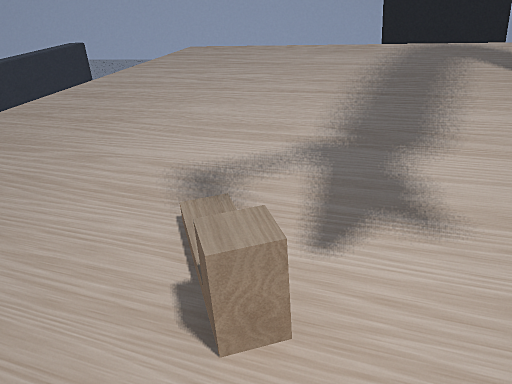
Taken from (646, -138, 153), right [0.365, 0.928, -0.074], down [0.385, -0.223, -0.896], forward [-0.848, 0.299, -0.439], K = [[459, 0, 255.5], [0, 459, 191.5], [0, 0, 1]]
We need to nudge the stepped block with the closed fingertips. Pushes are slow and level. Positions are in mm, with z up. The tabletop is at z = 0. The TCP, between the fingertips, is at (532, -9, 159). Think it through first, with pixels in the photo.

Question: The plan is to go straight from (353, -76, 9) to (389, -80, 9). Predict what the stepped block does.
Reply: Center of mass: (230, 260)
Path: (201, 195) to (210, 218)
The line of the push goes through the center of mass.
That leaves almost no lever to turn it.
Answer: It slides along with almost no turn.
